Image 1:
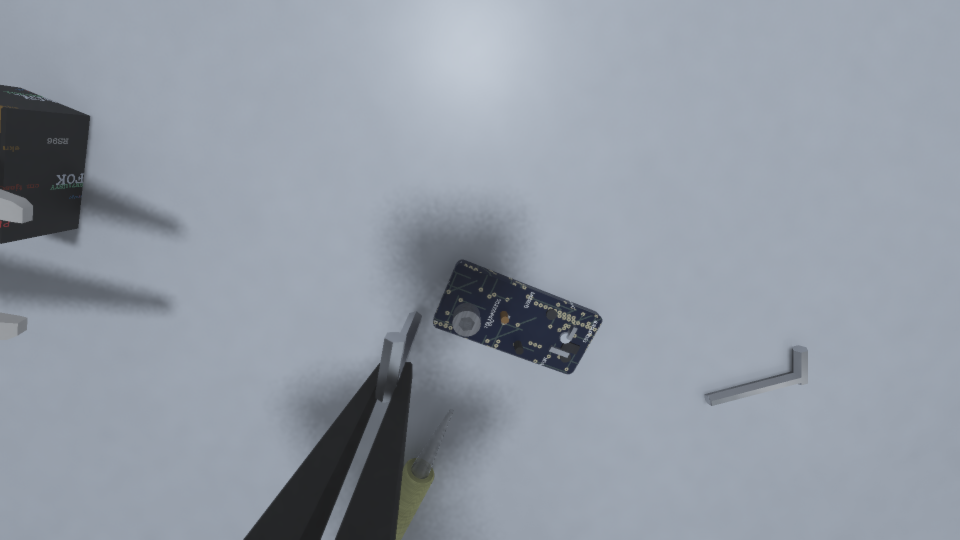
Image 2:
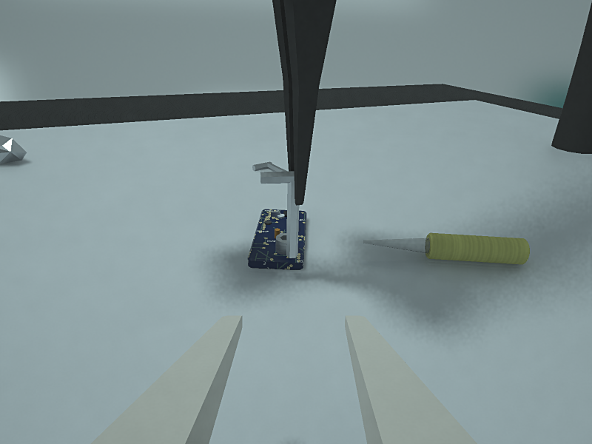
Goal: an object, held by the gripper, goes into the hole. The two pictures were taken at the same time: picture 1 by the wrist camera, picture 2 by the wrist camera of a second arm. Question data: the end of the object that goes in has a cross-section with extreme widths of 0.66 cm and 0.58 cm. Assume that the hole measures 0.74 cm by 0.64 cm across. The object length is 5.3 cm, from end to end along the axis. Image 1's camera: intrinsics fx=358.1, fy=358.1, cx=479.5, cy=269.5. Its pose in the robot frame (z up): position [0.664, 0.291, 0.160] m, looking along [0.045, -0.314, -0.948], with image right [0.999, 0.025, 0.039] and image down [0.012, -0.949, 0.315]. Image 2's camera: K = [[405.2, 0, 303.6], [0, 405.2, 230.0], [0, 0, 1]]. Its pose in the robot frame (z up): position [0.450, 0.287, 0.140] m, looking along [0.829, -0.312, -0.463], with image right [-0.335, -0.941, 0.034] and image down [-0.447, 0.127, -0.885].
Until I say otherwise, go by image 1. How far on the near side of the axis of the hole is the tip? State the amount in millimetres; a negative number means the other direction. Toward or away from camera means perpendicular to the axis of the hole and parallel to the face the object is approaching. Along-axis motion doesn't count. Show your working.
Image 1: tip at (415, 317), hole at (466, 323)
Image 2: tip at (292, 255), hole at (285, 237)
Let g be the gap along the axis, d the offset away from image 1's camera, and s the offset to the right in image 1
s ≈ -22.7 mm
In image 1 it looks -3.1 mm out along the axis: 0.45 g + 0.88 d + 0.14 s = -3.1
In image 2 it looks -10.5 mm out along the axis: 0.88 g + 0.08 d + 0.47 s = -10.5
Solving: g = 0.2 mm, d = 0.0 mm
So: 0.0

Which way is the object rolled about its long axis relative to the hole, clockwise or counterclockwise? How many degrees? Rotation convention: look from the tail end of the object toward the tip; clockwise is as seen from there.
counterclockwise, 10°

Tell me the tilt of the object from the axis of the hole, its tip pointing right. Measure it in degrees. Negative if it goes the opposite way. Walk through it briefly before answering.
Tip at (415, 317)
50 mm back along its center line: (386, 387)
If it were straight, that would be at (393, 389)
The difference has a component of 7.4 px left
At about 3.32 px/mm, that's 7.4 / 3.32 = 2.2 mm
Its tail end leans asin(2.2 / 50) = 3° that way, so its tip points right
So: 3
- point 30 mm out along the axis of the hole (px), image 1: (467, 361)
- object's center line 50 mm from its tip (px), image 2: (293, 176)
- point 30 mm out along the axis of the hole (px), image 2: (286, 194)
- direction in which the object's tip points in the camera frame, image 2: [-0.03, 0.86, 0.50]
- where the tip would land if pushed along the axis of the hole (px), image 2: (292, 256)
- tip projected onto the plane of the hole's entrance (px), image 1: (415, 317)

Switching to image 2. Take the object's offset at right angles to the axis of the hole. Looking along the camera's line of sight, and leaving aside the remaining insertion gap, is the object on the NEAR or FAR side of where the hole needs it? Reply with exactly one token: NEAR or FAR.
NEAR
